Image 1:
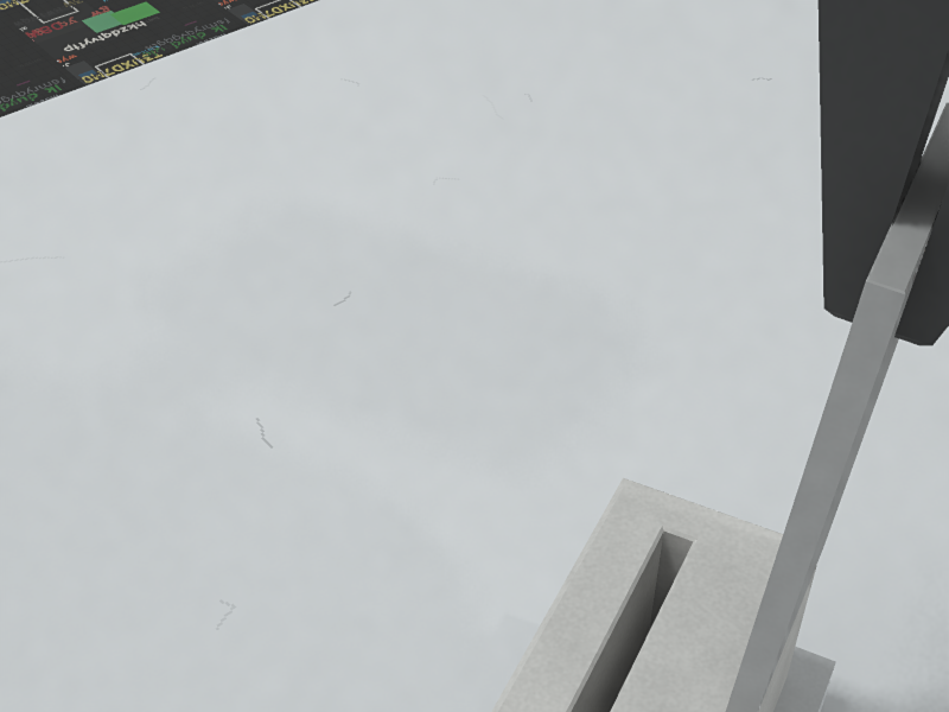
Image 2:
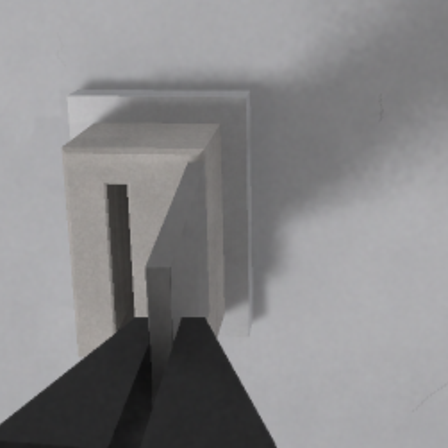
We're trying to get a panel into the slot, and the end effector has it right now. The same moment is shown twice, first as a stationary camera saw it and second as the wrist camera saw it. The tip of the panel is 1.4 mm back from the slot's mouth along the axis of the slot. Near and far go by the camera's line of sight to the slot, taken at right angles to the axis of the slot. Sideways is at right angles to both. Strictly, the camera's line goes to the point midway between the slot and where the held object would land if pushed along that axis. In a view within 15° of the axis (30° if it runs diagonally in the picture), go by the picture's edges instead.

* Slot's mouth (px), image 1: (635, 620)
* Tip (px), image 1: (775, 630)
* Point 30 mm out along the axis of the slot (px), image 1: (654, 481)
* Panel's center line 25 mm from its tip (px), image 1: (813, 520)
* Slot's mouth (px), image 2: (121, 261)
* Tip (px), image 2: (199, 238)
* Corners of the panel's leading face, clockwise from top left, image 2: (187, 161), (205, 161), (209, 311), (193, 311)
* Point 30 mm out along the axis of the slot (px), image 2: (93, 302)
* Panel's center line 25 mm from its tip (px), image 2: (190, 271)
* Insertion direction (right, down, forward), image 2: [0.05, -0.37, 0.93]
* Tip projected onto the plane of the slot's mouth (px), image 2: (199, 237)
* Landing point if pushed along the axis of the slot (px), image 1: (773, 636)
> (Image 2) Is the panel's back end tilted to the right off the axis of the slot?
Yes
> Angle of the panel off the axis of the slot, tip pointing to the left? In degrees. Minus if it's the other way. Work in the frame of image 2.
3
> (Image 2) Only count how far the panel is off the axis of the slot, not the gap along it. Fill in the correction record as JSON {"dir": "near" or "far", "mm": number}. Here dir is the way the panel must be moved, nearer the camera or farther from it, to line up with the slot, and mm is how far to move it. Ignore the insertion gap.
{"dir": "far", "mm": 15.3}
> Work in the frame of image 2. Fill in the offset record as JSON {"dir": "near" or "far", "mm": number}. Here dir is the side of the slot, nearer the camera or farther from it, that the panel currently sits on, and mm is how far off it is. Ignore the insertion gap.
{"dir": "near", "mm": 15.3}
